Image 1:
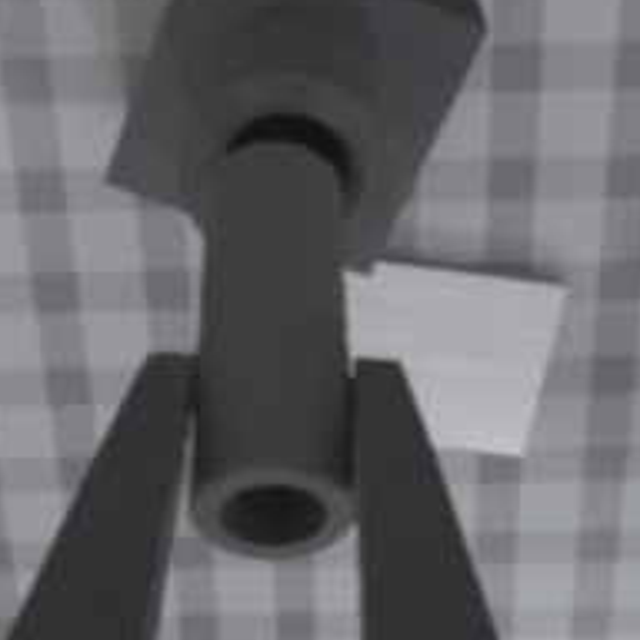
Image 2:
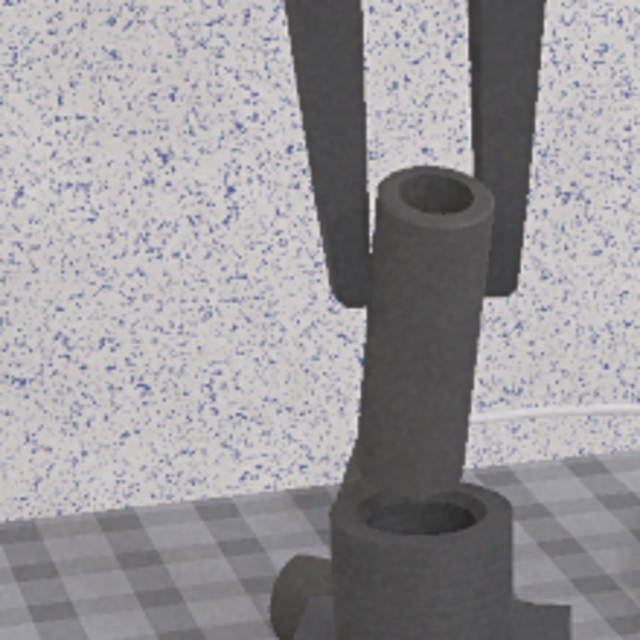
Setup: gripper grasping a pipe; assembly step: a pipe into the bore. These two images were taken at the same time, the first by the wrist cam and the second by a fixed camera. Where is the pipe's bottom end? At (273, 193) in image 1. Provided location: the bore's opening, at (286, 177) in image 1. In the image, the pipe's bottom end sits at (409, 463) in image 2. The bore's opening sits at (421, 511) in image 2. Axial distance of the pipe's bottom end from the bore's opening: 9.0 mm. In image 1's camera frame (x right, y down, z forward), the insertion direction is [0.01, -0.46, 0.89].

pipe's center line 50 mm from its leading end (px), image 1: (273, 466)
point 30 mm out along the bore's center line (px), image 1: (280, 268)
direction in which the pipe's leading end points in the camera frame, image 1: [-0.02, -0.70, 0.72]
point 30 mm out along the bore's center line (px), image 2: (418, 356)
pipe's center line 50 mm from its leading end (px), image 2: (432, 230)
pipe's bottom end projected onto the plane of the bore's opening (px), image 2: (410, 509)
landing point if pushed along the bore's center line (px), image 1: (275, 169)

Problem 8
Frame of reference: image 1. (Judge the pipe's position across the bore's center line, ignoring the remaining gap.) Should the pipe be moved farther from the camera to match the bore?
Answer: Yes

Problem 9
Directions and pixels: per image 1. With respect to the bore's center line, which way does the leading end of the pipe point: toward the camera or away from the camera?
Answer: toward

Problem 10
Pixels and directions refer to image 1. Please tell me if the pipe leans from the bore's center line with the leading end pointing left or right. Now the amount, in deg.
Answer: left, 3°

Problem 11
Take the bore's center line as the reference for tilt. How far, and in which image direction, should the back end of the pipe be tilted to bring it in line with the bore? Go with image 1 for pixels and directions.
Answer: 3° to the left
